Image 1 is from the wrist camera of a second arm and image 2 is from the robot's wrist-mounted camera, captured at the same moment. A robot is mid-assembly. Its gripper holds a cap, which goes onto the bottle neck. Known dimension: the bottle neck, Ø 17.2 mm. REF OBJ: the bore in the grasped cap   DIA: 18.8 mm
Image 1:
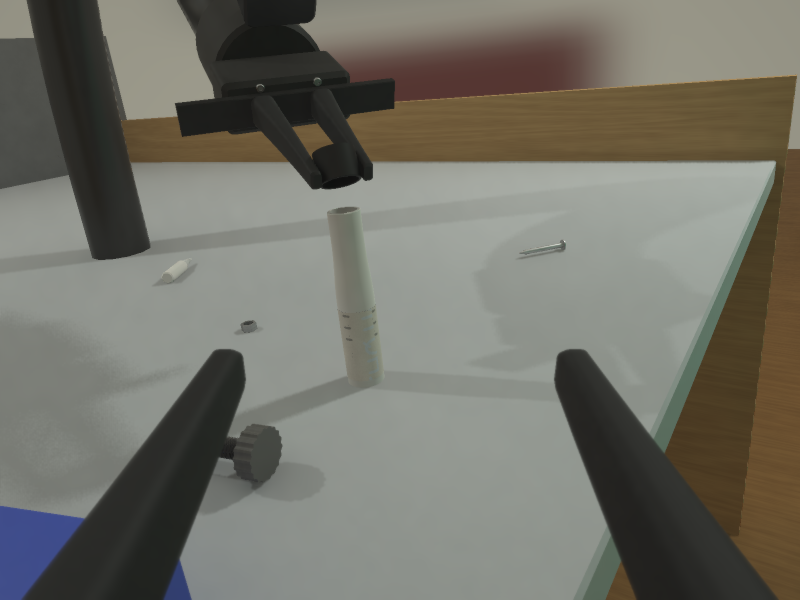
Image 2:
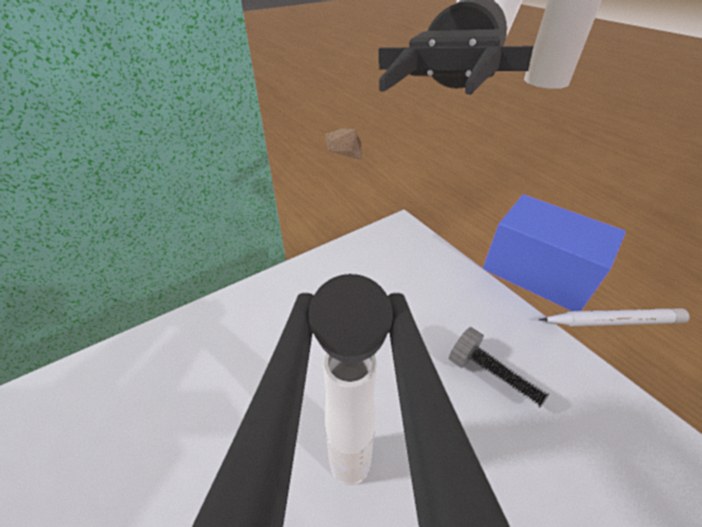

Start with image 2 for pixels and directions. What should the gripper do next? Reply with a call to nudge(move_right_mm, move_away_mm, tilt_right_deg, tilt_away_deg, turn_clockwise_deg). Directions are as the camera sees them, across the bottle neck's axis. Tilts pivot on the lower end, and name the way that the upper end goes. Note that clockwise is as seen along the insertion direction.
nudge(-0.4, -3.2, 1, 25, 0)
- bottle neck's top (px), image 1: (343, 210)
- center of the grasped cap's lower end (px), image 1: (340, 182)
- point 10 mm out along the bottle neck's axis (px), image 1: (340, 190)
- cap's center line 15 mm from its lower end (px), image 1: (333, 153)
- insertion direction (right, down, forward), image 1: [0.10, 0.93, 0.36]
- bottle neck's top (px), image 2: (349, 361)
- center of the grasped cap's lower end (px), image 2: (351, 325)
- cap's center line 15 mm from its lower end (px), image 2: (350, 314)
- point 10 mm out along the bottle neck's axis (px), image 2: (349, 343)
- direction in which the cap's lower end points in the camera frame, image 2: [0.01, 0.36, 0.93]
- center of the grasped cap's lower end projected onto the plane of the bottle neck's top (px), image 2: (351, 352)
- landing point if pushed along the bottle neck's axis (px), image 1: (344, 211)
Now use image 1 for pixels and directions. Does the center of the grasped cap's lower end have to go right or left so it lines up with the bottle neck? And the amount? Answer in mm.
0 mm
